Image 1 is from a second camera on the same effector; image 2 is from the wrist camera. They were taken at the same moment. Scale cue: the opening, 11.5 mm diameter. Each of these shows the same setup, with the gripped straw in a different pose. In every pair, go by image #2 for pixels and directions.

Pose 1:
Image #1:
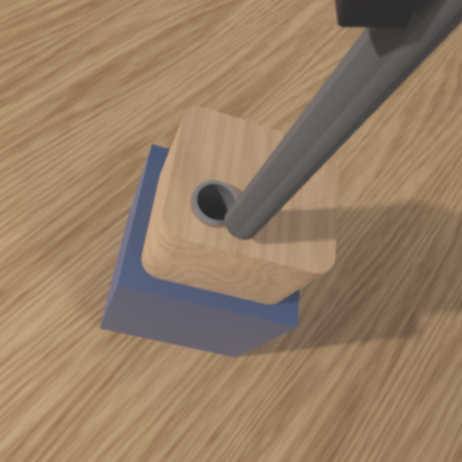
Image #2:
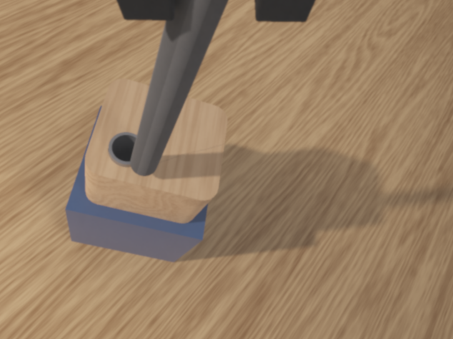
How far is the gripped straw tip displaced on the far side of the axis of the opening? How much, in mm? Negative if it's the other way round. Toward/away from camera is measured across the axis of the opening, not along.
-6
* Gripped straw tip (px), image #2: (143, 163)
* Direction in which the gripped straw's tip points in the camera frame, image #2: [-0.28, 0.41, 0.87]

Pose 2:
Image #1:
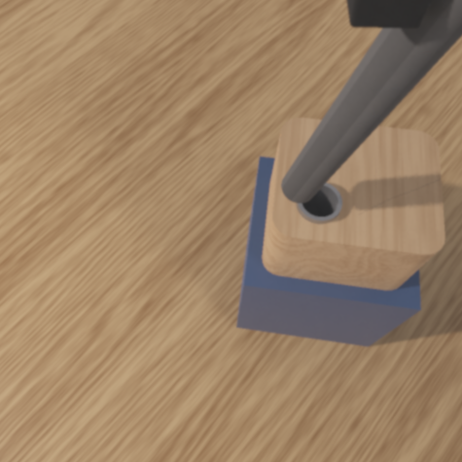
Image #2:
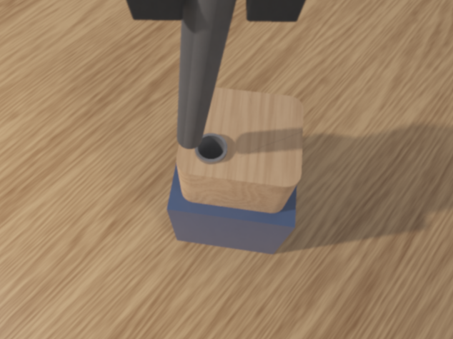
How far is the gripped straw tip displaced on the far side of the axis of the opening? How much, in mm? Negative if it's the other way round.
-1
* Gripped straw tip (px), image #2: (189, 137)
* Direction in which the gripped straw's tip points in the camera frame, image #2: [-0.09, 0.27, 0.96]

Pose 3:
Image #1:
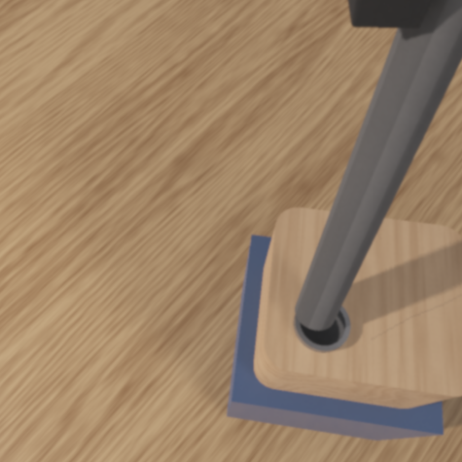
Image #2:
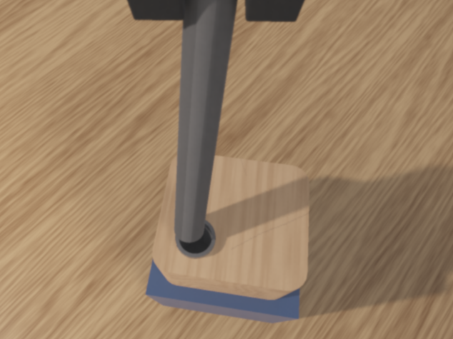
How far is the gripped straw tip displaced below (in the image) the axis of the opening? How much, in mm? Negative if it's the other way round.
-2
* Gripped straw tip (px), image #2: (188, 229)
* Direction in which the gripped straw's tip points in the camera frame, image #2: [-0.08, 0.70, 0.71]

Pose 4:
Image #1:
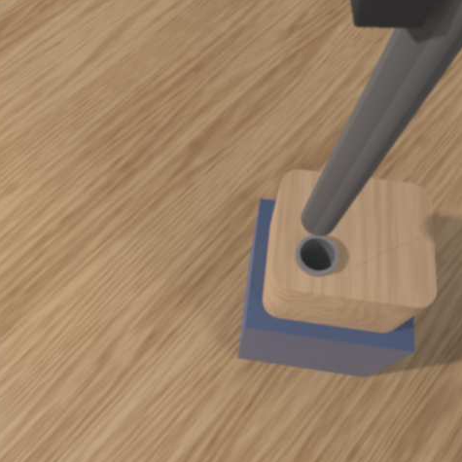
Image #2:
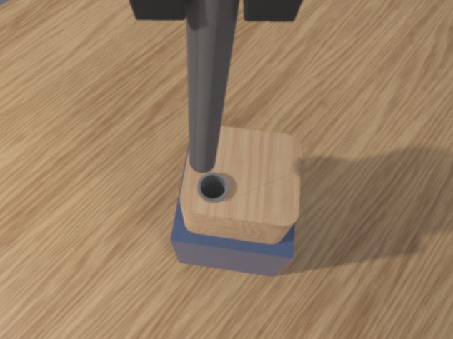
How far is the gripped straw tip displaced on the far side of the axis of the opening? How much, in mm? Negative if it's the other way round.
1
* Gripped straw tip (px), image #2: (202, 161)
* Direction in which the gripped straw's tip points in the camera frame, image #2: [-0.03, 0.39, 0.92]

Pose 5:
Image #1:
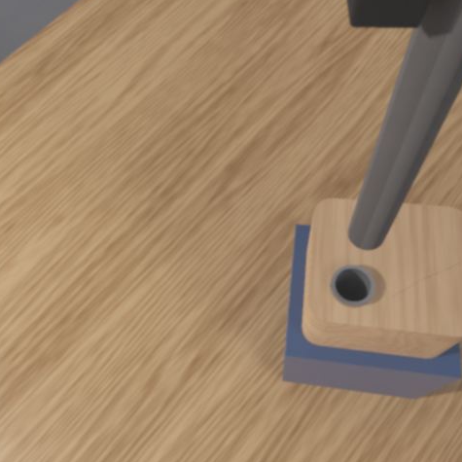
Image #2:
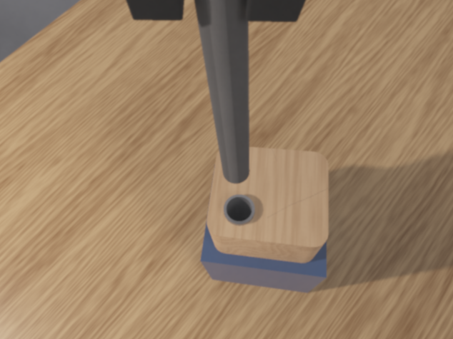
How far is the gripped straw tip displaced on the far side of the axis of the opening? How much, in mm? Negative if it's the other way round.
5
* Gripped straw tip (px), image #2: (236, 171)
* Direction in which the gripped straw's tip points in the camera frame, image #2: [0.12, 0.44, 0.89]

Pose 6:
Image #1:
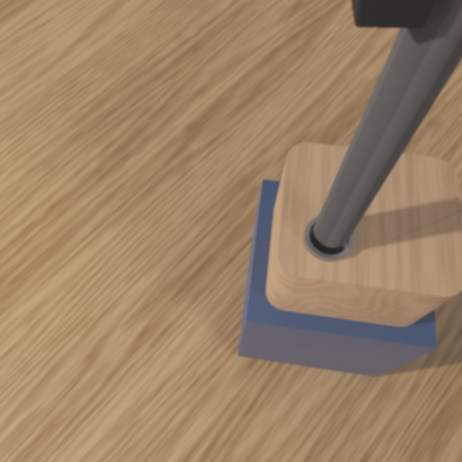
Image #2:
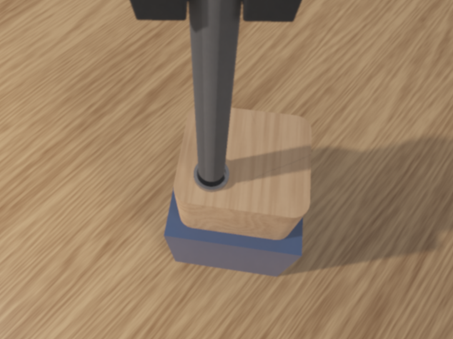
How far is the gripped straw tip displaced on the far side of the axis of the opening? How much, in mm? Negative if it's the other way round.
0
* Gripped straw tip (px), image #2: (211, 169)
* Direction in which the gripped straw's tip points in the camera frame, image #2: [0.01, 0.43, 0.90]
